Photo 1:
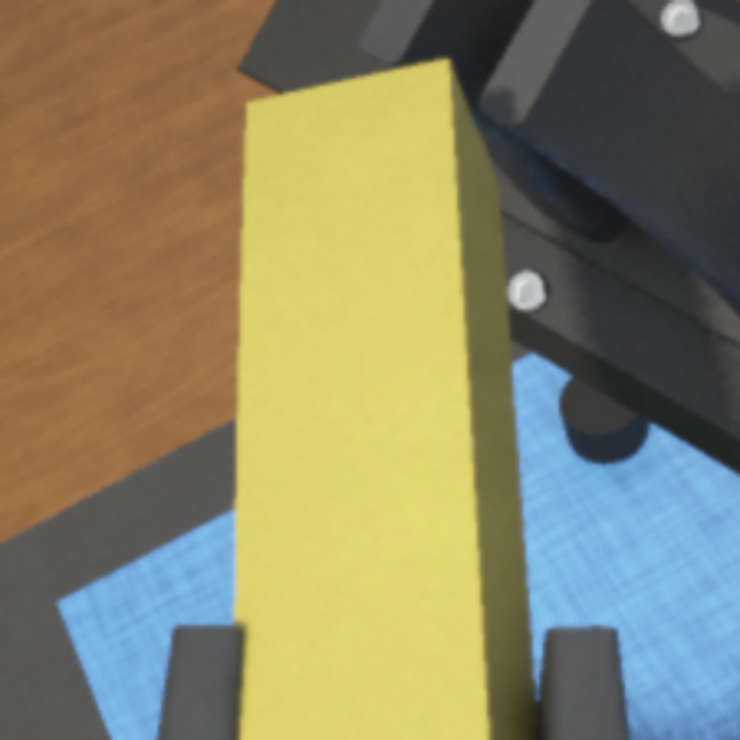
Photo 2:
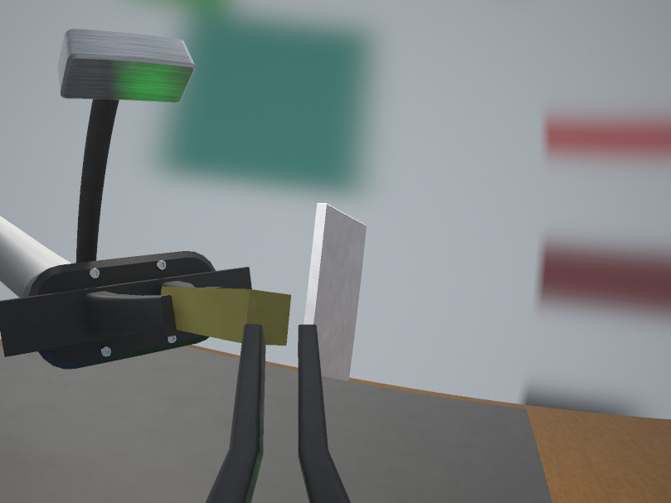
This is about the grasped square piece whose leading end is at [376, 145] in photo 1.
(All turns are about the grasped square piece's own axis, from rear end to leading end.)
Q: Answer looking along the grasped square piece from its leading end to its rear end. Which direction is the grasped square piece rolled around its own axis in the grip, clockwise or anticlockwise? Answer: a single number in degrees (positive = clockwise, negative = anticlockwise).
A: 14

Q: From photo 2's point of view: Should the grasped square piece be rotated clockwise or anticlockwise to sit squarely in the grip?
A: Anticlockwise

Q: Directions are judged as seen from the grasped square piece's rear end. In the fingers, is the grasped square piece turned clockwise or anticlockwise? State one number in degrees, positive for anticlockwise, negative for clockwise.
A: 14

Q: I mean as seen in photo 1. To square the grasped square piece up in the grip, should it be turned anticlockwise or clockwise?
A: Clockwise
